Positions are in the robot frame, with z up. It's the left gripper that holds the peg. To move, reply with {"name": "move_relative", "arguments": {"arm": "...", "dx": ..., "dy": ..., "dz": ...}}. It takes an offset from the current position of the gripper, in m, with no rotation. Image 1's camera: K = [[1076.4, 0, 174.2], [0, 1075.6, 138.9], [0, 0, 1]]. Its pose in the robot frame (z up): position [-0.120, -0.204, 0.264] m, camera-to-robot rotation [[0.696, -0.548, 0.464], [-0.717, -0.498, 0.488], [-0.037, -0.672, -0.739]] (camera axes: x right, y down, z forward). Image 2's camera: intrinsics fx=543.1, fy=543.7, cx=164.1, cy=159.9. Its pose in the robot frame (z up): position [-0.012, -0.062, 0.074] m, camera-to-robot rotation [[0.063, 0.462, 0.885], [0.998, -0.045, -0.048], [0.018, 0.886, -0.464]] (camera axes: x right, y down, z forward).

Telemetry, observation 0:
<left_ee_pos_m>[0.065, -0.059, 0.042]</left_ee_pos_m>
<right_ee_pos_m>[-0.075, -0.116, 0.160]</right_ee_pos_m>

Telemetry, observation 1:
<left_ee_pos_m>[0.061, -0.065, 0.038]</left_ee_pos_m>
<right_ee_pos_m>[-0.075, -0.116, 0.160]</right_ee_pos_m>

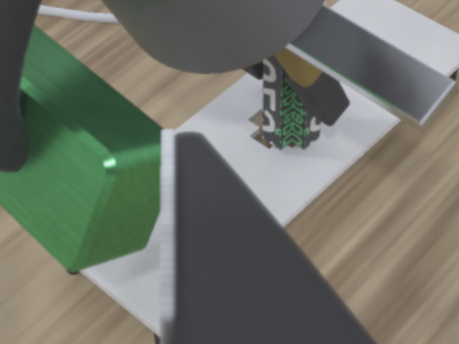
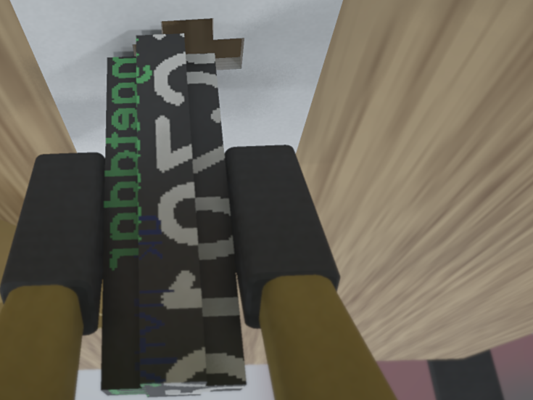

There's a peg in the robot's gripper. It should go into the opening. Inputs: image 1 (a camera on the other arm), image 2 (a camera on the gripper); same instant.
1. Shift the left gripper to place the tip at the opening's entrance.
{"name": "move_relative", "arguments": {"arm": "left", "dx": -0.001, "dy": 0.005, "dz": -0.002}}
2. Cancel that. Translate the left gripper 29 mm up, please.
{"name": "move_relative", "arguments": {"arm": "left", "dx": 0.000, "dy": 0.000, "dz": 0.029}}
